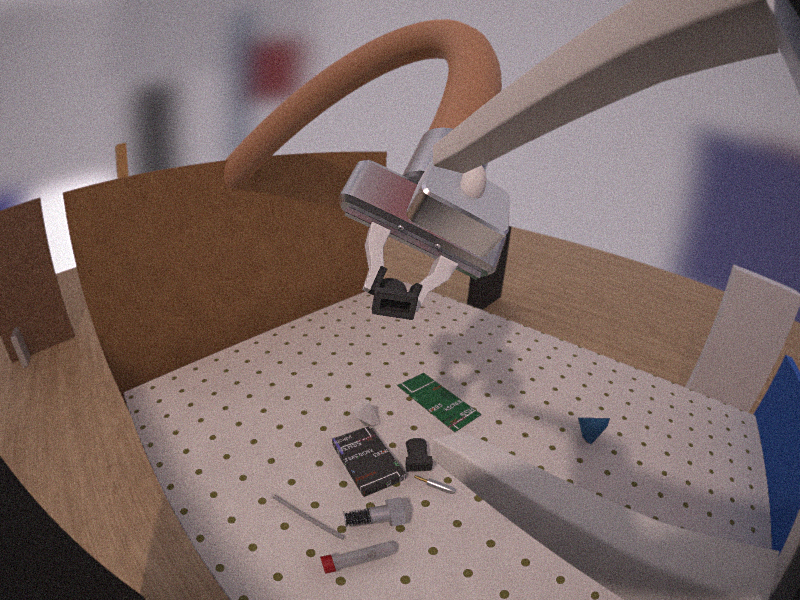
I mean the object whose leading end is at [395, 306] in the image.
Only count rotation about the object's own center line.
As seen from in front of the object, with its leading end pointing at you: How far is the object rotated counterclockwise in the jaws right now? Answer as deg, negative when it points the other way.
15
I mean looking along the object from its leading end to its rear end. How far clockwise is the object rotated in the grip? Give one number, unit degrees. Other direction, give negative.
-15
